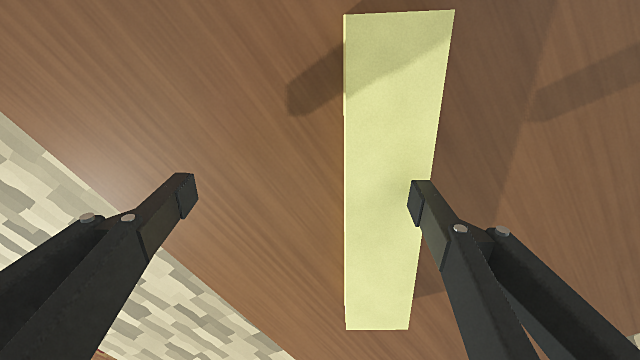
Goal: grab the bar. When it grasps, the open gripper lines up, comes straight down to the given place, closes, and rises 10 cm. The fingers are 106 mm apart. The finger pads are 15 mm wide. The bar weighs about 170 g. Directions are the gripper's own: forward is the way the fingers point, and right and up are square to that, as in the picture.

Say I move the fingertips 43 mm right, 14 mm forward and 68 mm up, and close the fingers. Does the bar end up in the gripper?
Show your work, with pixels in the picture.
Open fingertips: (281, 38) and (527, 44)
Their height above the table: 15 mm
Way in: clear.
The fingers overlap it by 8 mm from their tips.
Width at the pads: 42 mm
Once gripped, the pads press on it head-on.
Weight: about 170 g
Center of mass: (381, 203), 85 mm horizontally from the middle of where it's gripped
The pads can hold that.
Answer: Yes
